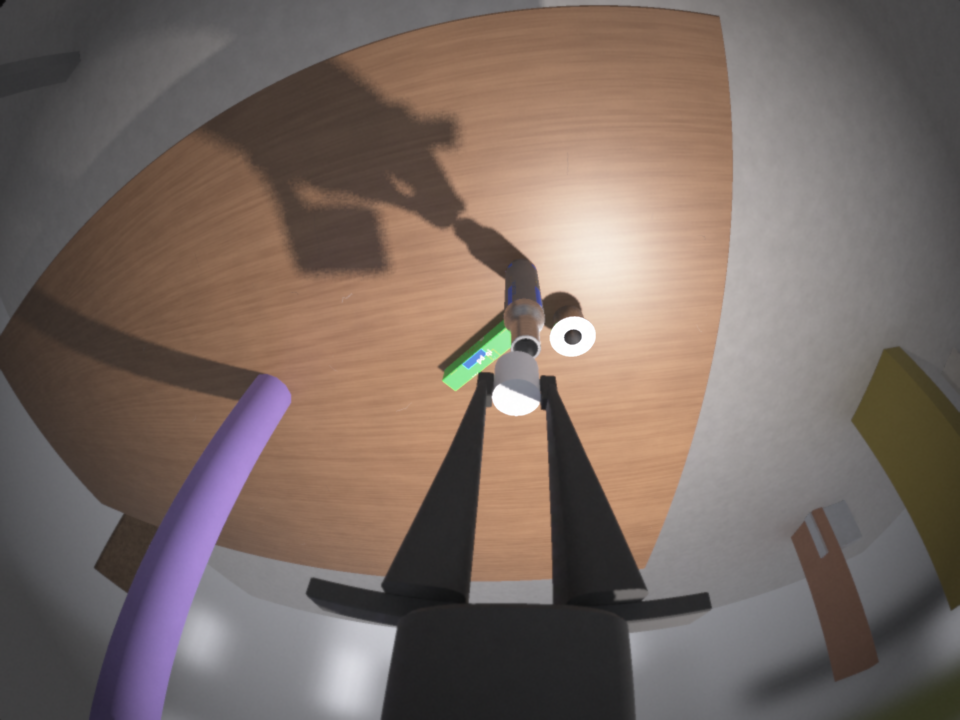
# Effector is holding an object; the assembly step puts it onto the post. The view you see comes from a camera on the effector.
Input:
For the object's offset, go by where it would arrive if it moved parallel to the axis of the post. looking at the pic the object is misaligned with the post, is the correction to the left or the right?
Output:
to the right
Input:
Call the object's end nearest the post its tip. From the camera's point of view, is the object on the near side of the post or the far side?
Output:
The near side.
